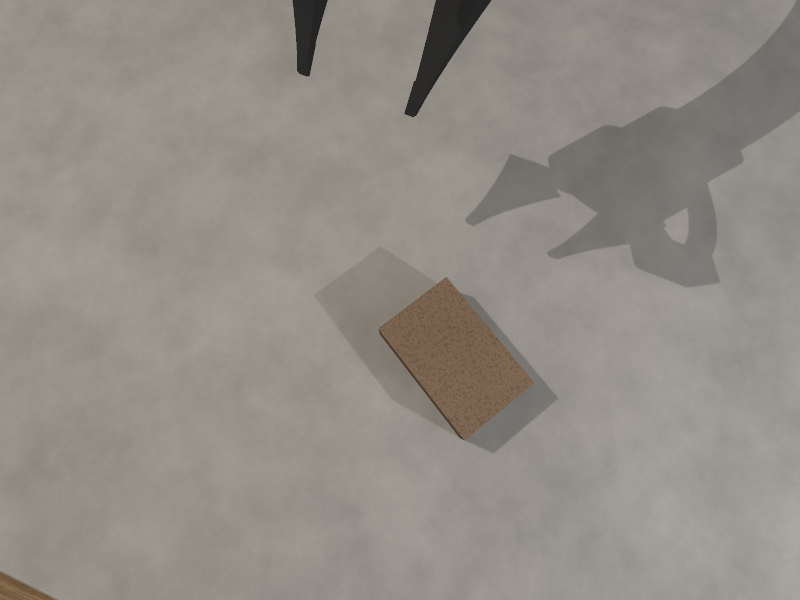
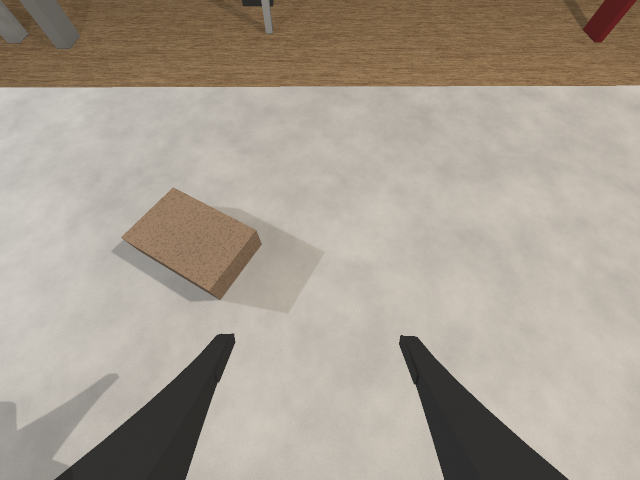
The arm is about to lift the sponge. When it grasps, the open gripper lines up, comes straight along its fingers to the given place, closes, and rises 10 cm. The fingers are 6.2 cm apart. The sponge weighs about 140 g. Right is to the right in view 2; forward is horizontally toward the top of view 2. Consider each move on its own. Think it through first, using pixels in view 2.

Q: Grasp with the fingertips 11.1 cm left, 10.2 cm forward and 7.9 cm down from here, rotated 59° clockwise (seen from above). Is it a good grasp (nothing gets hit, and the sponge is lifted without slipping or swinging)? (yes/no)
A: Open fingertips: (172, 194) and (194, 249)
Their height above the table: 4.9 cm
Way in: clear.
Between the pads: nothing. They close 2.6 cm to the side of it.
Answer: no

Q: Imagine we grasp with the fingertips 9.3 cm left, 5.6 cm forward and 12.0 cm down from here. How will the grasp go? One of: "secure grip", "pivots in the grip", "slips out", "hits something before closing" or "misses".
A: Open fingertips: (176, 289) and (247, 290)
Their height above the table: 0.8 cm
Way in: clear.
The fingers overlap it by 1.0 cm from their tips.
They meet a corner or a slope.
That's too steep for friction to hold.
Answer: slips out
